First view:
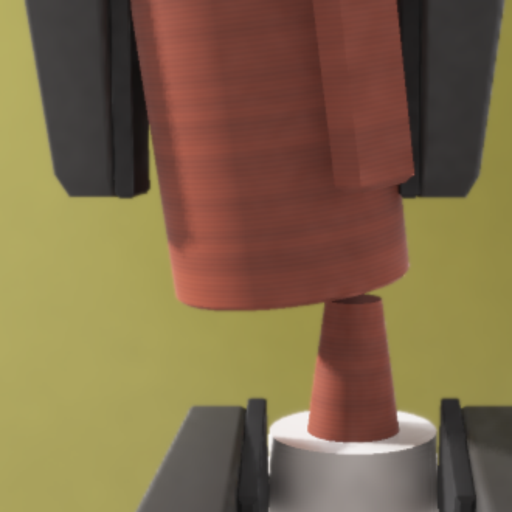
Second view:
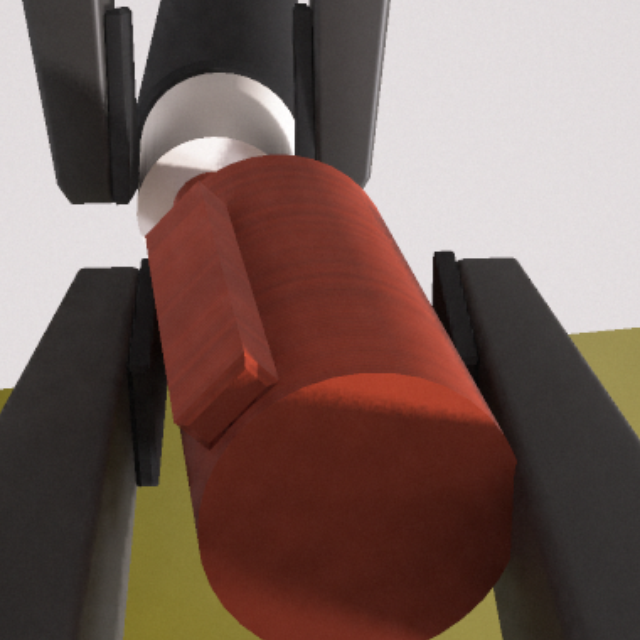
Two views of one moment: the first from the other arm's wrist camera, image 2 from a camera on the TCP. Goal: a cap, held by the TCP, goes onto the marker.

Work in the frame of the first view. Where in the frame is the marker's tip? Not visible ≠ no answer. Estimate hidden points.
x=353, y=298
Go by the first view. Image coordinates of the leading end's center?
x=293, y=283
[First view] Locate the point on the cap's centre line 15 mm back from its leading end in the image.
x=266, y=77
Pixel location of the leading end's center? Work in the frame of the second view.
x=273, y=267
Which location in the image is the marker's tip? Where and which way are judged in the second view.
x=213, y=263
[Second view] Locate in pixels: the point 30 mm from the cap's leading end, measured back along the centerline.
x=342, y=464
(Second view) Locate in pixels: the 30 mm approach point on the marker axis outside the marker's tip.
x=200, y=471
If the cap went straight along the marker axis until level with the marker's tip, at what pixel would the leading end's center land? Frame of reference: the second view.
x=273, y=260
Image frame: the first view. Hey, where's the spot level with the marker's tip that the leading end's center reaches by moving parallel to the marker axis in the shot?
x=293, y=298
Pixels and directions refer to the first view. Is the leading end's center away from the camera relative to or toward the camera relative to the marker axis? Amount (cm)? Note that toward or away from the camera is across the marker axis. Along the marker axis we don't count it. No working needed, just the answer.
0.0 cm
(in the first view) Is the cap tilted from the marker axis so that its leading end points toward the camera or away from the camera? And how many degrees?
Away, 1°
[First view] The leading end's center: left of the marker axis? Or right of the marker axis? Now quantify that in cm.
Left, 0.4 cm
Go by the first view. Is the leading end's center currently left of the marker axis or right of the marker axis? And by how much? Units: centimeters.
Left, 0.4 cm
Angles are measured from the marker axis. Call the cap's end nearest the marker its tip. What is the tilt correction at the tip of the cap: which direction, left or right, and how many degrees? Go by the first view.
Left, 7°
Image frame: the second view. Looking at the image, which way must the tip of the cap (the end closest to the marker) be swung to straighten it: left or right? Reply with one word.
right
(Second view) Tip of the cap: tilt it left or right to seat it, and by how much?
Right by 7°
